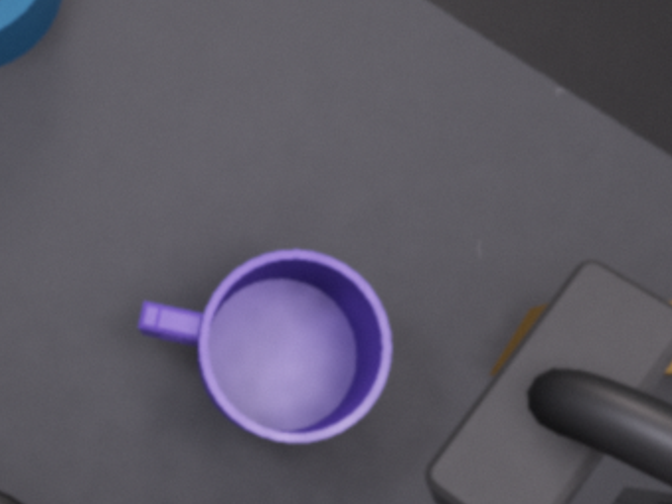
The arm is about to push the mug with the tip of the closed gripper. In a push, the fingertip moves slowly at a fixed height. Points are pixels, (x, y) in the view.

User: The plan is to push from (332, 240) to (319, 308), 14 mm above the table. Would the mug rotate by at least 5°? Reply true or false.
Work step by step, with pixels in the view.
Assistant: In the view, it goes mostly down.
The center of mass is at (273, 348).
The push's line passes right of the center of mass.
Pushing down, right of the center of mass, turns it clockwise.
Answer: true
